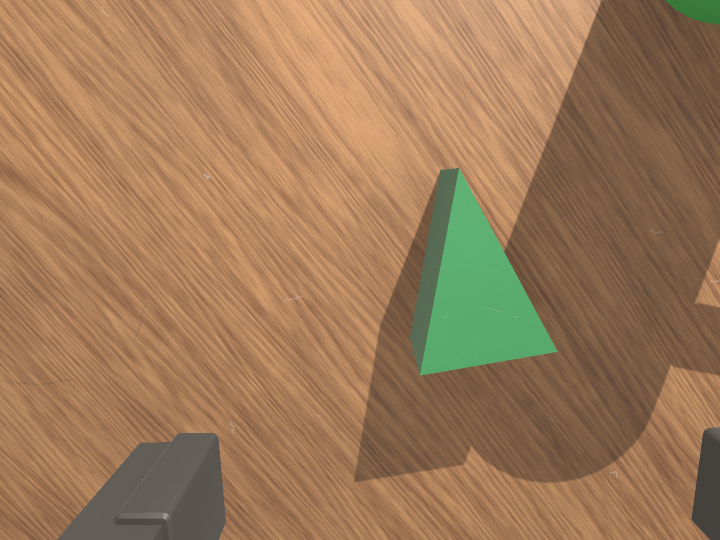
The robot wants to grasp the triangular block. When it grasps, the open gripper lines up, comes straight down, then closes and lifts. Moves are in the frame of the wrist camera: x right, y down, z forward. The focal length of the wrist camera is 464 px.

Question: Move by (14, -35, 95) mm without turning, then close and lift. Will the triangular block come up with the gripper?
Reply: Yes.
